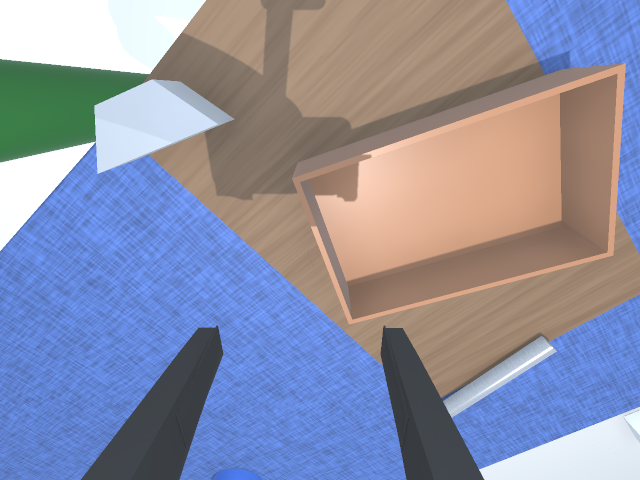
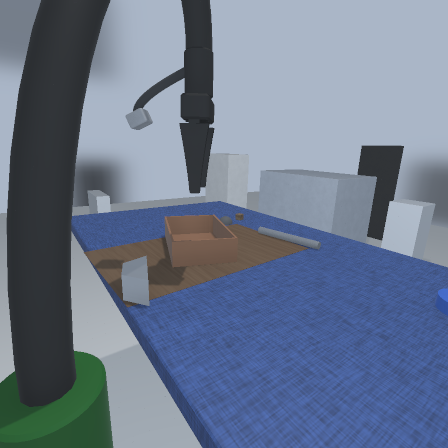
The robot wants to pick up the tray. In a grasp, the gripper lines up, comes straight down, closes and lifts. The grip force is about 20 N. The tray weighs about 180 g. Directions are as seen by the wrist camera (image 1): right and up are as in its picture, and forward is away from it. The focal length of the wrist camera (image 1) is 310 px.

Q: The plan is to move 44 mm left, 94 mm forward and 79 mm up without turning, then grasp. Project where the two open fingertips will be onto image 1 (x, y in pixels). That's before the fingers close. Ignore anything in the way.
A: [202, 192] and [297, 192]

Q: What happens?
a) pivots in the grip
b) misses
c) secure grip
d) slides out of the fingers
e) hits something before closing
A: e

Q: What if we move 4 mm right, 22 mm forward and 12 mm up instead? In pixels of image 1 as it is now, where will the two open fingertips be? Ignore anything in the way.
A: [242, 302] and [381, 302]

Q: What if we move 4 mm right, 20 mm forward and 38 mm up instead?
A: [242, 250] and [382, 250]

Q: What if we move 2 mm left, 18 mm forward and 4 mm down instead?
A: [229, 335] and [371, 335]

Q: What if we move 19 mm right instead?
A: [264, 339] and [425, 340]

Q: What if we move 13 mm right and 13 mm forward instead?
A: [257, 331] and [404, 331]

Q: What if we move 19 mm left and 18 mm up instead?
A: [177, 299] and [338, 299]

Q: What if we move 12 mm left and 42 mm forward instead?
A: [223, 316] and [346, 316]

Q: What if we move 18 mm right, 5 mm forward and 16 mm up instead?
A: [263, 300] and [419, 300]
